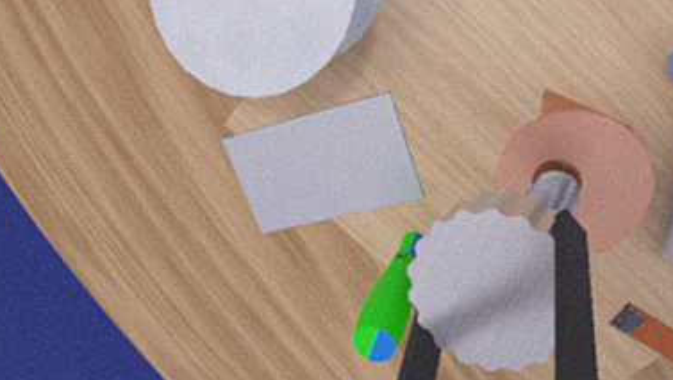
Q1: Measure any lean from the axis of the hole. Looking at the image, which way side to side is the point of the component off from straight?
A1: Right

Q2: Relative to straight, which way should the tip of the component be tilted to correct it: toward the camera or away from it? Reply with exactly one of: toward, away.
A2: toward

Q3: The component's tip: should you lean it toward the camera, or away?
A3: toward

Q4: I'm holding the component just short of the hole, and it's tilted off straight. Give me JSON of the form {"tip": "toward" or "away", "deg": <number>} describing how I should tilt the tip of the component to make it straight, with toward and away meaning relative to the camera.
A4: {"tip": "toward", "deg": 10}
